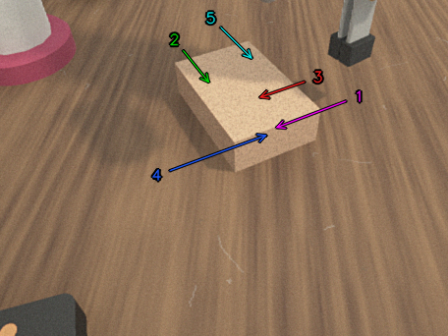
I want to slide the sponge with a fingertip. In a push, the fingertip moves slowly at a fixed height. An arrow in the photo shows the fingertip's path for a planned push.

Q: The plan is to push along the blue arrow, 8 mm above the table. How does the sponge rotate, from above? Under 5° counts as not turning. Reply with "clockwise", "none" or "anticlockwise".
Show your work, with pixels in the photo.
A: The push goes from (169, 170) to (265, 135).
In the photo, it goes mostly right.
The center of mass is at (242, 99). Projected to the push's height, it's at (242, 105).
The push's line passes below the center of mass.
Pushing right, below the center of mass, turns it counterclockwise.
Answer: anticlockwise
